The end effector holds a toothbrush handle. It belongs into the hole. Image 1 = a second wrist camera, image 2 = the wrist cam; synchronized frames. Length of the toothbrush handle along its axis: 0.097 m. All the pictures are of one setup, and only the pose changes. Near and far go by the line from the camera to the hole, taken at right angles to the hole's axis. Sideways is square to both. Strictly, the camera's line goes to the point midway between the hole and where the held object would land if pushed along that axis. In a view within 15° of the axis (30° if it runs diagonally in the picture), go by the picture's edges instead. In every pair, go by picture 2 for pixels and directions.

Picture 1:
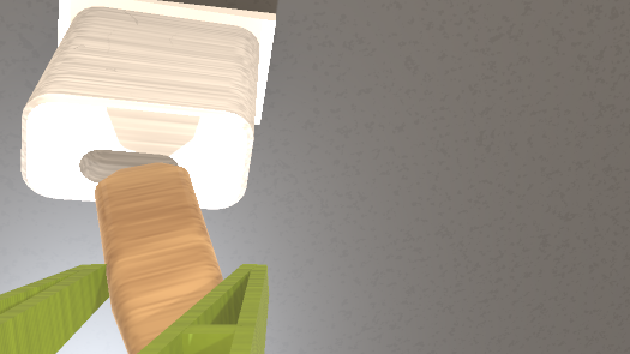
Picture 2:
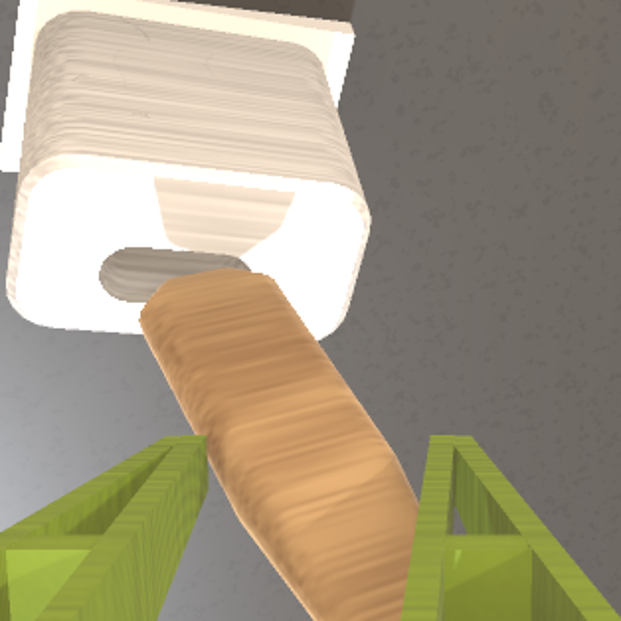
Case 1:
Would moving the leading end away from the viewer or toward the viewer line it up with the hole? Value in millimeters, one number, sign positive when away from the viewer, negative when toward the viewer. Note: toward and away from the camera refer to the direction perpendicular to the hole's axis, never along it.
1
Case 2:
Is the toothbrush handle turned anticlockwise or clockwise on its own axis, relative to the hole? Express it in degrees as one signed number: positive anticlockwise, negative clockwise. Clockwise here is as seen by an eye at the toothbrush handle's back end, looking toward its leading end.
10
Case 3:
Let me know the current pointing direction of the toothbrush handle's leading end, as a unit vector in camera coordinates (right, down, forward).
[-0.49, -0.45, 0.75]

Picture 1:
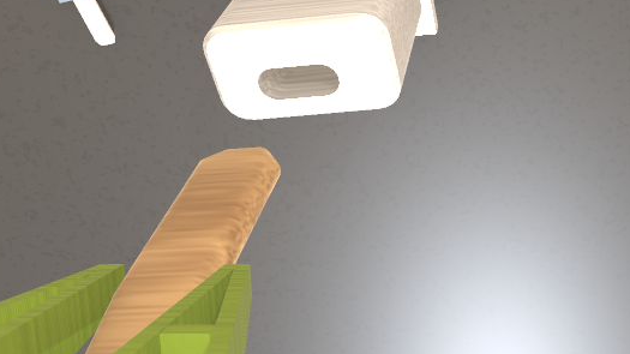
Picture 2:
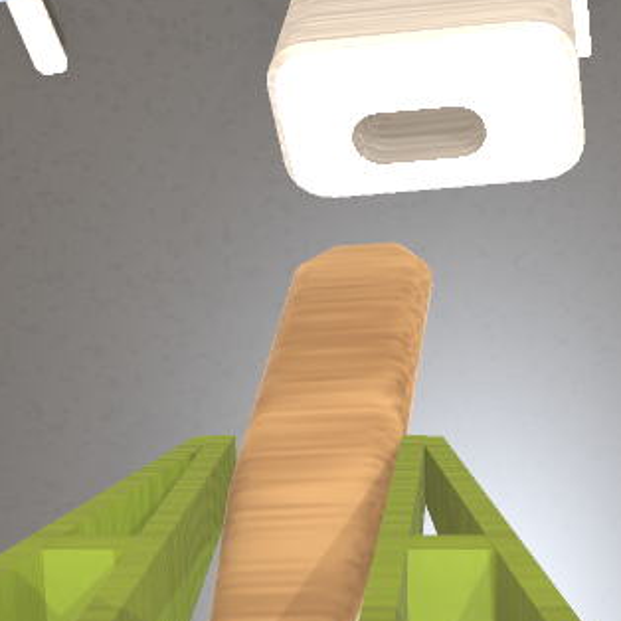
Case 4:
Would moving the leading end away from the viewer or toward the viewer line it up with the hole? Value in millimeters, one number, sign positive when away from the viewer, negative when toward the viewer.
-4
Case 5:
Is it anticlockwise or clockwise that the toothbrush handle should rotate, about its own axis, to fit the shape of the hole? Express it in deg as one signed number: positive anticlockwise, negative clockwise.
-1
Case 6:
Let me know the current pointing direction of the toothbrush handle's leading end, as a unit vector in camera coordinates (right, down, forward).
[0.06, -0.55, 0.83]

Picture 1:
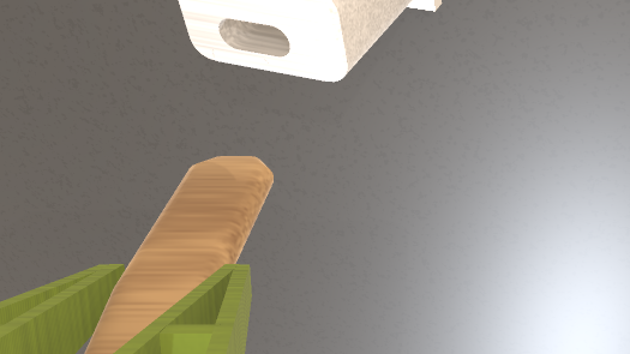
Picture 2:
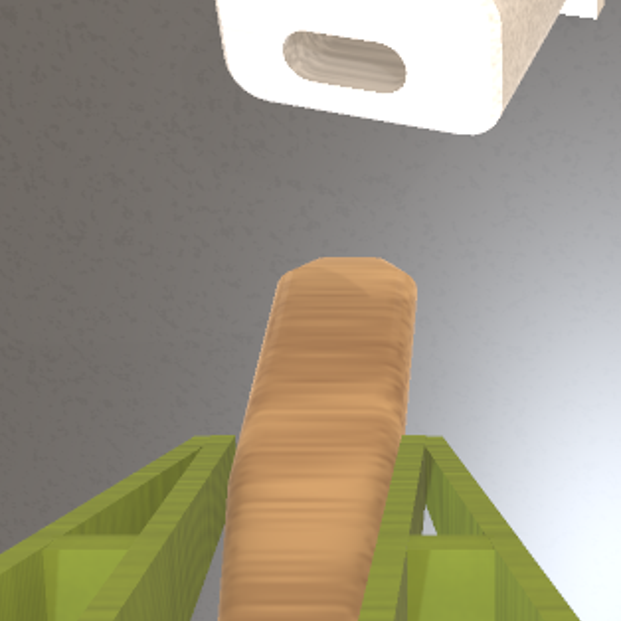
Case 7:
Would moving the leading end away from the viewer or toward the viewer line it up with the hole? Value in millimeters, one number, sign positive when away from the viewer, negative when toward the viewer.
-3
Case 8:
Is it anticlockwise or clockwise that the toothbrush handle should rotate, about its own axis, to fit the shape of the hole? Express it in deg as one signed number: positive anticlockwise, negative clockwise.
0
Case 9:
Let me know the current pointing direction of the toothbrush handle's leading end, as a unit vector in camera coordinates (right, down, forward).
[0.00, -0.49, 0.87]

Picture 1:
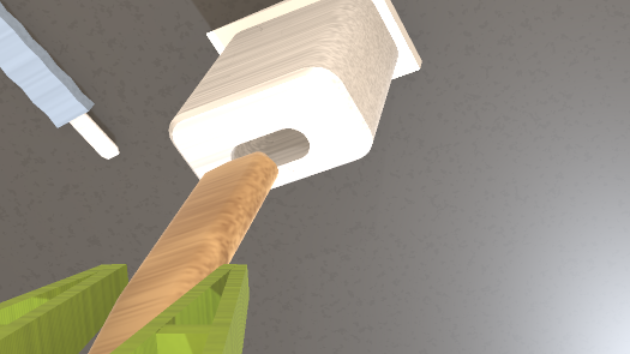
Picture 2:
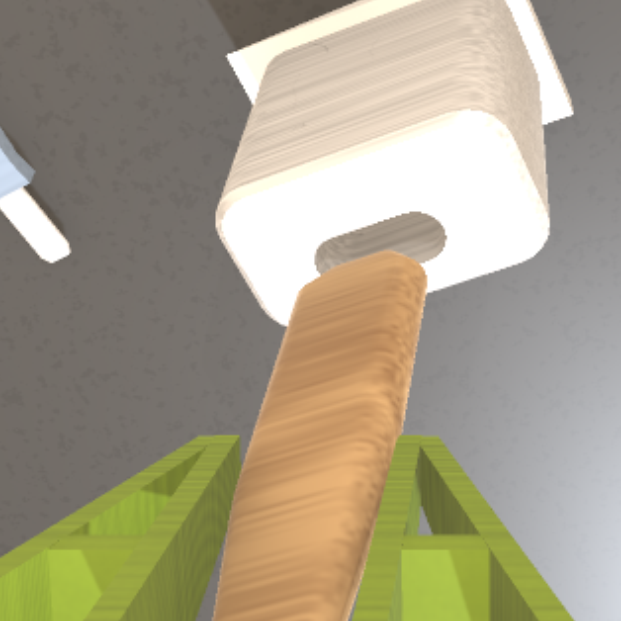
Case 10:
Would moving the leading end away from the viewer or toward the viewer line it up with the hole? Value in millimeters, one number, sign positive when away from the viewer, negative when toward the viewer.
4
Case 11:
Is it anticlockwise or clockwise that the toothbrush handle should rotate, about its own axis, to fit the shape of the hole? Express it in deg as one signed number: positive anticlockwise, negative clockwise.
-1
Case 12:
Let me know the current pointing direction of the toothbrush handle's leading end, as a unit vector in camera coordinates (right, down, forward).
[0.06, -0.49, 0.87]

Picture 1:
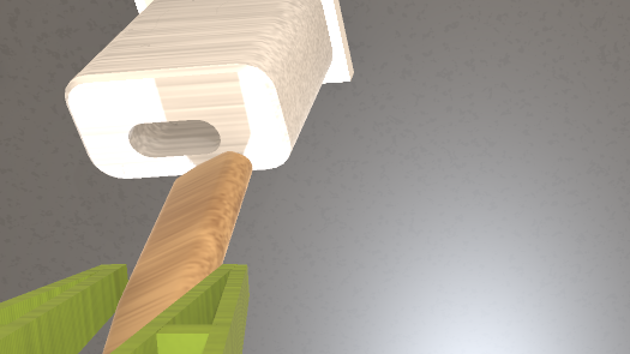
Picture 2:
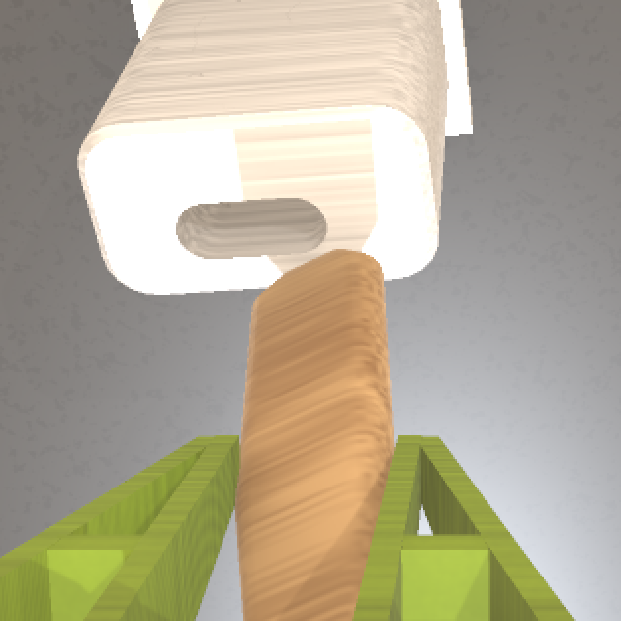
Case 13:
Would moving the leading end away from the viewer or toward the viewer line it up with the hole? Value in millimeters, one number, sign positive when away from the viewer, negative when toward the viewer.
-3
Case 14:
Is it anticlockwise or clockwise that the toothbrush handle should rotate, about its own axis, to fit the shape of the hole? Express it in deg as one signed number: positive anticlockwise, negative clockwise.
-21
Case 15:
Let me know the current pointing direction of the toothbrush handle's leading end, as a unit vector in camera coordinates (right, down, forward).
[-0.11, -0.49, 0.87]

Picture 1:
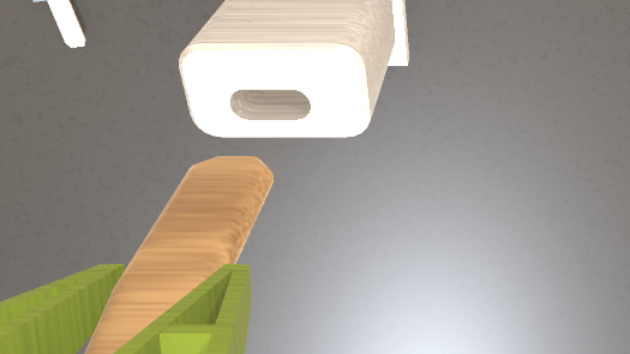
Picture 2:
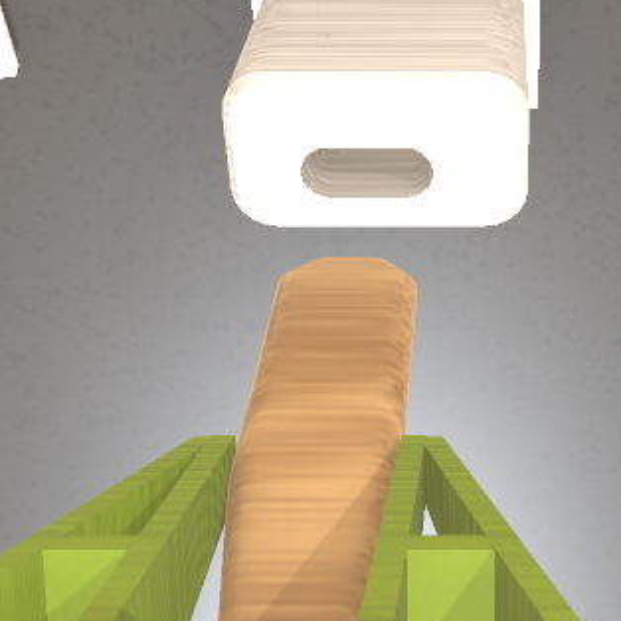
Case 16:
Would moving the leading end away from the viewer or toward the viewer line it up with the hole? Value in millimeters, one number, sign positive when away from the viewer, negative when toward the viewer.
0
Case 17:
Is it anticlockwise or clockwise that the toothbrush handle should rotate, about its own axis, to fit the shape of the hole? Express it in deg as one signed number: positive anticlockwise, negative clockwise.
0
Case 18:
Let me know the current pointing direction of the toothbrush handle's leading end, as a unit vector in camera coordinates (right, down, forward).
[0.00, -0.49, 0.87]
